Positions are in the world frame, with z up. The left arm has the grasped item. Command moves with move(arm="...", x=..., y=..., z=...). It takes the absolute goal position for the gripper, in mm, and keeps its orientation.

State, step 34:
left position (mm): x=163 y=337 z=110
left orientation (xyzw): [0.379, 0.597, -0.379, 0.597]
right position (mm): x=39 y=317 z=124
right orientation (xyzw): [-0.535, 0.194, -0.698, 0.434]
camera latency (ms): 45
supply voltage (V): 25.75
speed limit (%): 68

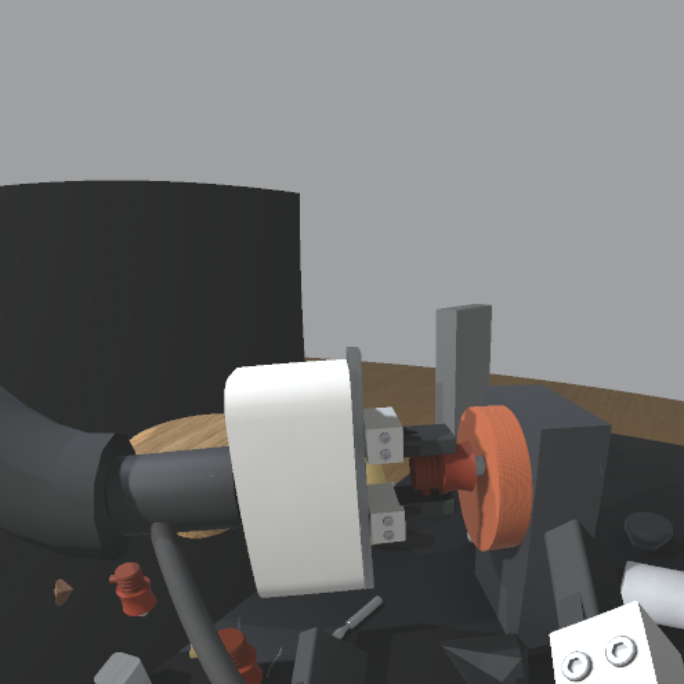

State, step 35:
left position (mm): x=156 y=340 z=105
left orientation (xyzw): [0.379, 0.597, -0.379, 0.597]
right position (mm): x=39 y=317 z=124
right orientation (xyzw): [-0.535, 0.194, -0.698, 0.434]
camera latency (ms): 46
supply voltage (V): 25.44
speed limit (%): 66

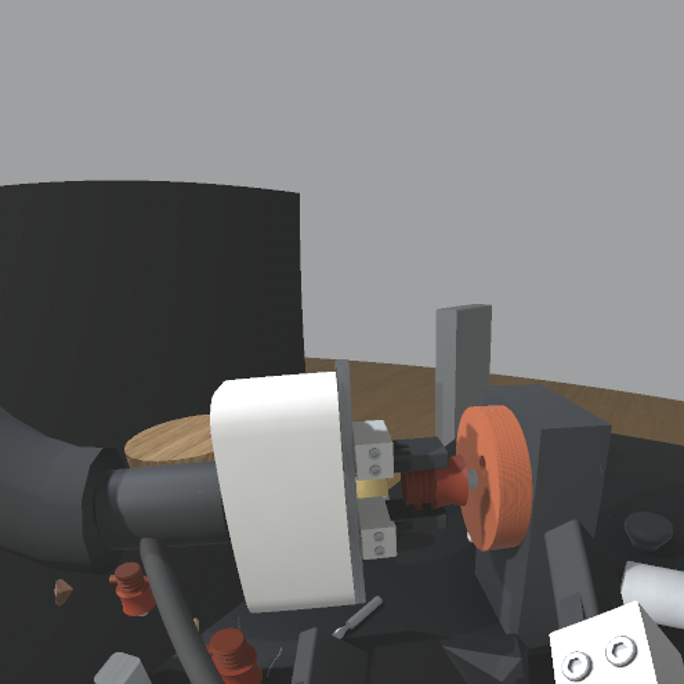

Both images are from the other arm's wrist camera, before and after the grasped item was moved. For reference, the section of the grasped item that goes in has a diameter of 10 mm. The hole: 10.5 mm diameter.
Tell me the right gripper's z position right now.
124 mm

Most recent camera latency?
46 ms
